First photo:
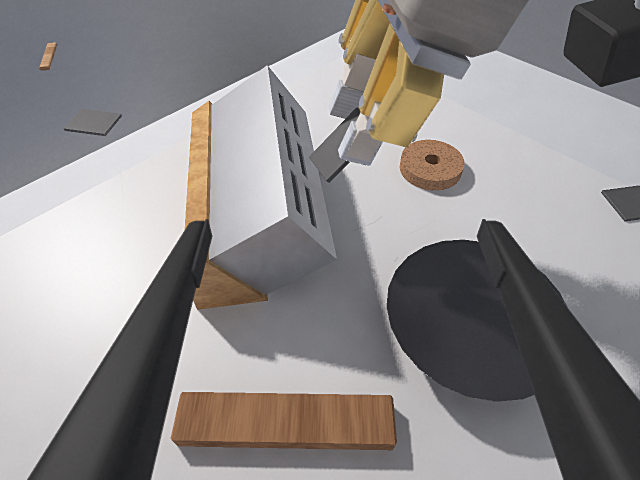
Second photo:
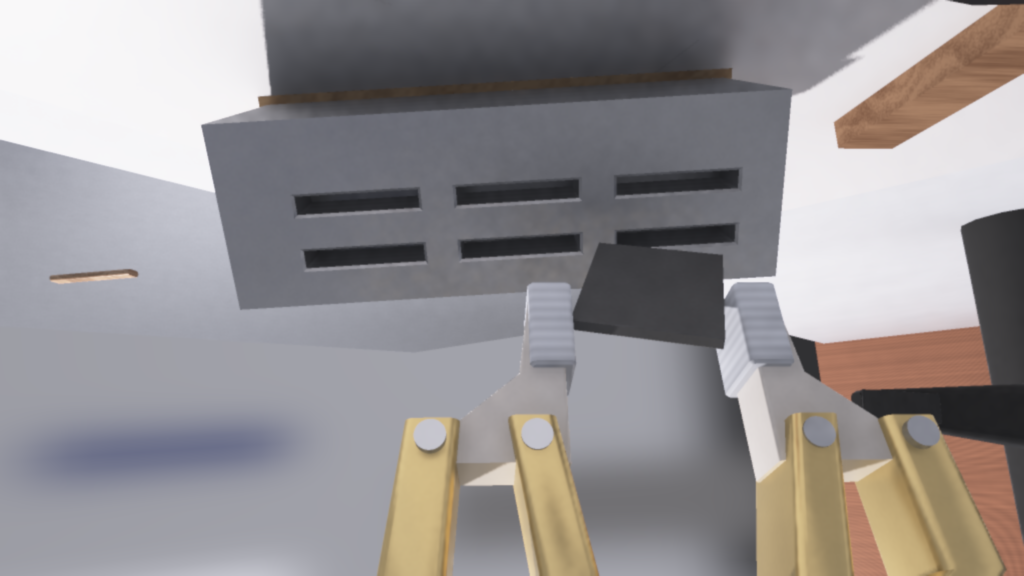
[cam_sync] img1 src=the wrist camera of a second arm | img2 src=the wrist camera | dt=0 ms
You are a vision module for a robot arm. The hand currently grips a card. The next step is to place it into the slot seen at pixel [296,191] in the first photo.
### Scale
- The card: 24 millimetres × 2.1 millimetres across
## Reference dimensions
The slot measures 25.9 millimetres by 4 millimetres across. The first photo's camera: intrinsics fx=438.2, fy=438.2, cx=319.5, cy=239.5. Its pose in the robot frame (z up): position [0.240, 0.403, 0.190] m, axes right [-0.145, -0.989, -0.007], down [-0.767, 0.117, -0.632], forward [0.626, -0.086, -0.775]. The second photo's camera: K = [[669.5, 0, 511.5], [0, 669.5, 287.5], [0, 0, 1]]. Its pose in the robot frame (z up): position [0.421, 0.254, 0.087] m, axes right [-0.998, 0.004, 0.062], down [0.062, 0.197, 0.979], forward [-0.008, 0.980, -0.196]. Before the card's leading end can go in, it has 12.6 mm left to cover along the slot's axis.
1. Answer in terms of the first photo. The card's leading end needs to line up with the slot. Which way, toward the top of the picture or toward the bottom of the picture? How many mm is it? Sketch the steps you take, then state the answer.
Leading end at (318, 169), slot at (296, 191)
Gap along the axis ≈ 12.6 mm
Pushed straight in, it lands at (295, 182)
Its miss has a component of 8.0 px toward the top of the picture
Scale that way ≈ 2.19 px/mm
Offset = 8.0 / 2.19 = 3.7 mm
So: 3.7 mm down
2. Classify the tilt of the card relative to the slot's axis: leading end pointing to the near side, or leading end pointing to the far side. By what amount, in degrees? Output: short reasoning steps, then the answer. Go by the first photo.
Leading end at (318, 169)
10 mm back along its center line: (333, 153)
If it were straight, that would be at (336, 158)
The difference has a component of 0.8 px to the far side
At about 0.49 px/mm, that's 0.8 / 0.49 = 1.6 mm
Its rear end leans asin(1.6 / 10) = 9° that way, so its leading end points to the near side
So: 9° to the near side
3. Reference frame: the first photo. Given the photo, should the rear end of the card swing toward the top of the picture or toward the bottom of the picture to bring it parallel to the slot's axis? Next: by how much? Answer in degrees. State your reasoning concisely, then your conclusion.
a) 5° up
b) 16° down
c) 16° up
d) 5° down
Leading end at (318, 169)
10 mm back along its center line: (333, 153)
If it were straight, that would be at (336, 158)
The difference has a component of 6.0 px toward the top of the picture
At about 2.24 px/mm, that's 6.0 / 2.24 = 2.7 mm
Its rear end leans asin(2.7 / 10) = 16° that way, so its leading end points toward the bottom of the picture
So: b
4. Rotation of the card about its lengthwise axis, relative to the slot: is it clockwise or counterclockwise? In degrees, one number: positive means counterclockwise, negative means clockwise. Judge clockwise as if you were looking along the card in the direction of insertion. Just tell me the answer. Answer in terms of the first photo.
-4
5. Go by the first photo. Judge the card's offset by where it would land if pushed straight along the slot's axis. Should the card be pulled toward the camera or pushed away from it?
pulled
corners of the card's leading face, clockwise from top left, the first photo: (308, 157), (311, 159), (328, 183), (325, 180)
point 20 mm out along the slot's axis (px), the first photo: (333, 170)
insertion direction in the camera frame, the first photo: [-0.84, 0.43, 0.34]
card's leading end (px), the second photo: (659, 252)
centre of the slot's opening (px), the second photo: (676, 237)
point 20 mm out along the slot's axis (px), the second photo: (704, 267)
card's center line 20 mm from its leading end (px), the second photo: (651, 299)
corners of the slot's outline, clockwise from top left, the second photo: (616, 232), (736, 225), (735, 242), (616, 250)
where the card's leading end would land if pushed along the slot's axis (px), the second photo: (645, 235)
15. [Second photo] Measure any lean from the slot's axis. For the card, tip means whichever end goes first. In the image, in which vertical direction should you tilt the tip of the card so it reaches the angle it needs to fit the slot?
Down
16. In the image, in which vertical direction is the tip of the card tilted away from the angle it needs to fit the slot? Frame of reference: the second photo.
Up
